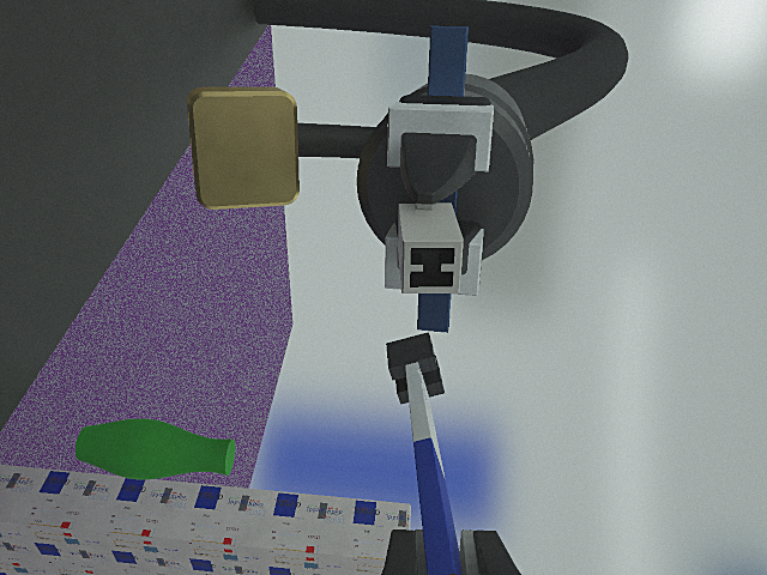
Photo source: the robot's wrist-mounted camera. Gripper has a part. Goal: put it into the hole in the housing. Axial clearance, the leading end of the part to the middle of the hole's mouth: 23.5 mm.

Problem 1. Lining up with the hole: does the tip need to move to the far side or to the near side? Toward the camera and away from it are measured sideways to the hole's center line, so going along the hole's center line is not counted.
Near side

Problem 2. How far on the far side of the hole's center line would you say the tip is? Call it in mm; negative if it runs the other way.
7

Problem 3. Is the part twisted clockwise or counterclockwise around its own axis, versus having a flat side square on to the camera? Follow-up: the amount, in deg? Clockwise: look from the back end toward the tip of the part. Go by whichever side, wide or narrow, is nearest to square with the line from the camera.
Counterclockwise, 7°

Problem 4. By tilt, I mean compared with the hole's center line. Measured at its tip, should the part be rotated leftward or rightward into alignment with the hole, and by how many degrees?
Rightward, 2°

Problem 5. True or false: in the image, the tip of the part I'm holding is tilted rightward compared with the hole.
False

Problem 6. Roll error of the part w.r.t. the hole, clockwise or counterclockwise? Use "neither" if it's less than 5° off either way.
Counterclockwise

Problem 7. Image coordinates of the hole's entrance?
[432, 267]

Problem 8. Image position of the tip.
[412, 354]

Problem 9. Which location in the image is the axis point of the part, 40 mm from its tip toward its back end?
[437, 513]

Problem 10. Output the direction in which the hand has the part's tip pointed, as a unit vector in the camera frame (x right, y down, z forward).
[-0.03, -0.45, 0.89]

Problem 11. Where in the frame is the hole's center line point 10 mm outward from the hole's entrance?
[436, 288]

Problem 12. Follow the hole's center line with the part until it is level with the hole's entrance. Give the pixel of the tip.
[407, 297]

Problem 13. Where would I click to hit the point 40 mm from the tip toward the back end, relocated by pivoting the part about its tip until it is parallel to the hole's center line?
[429, 513]
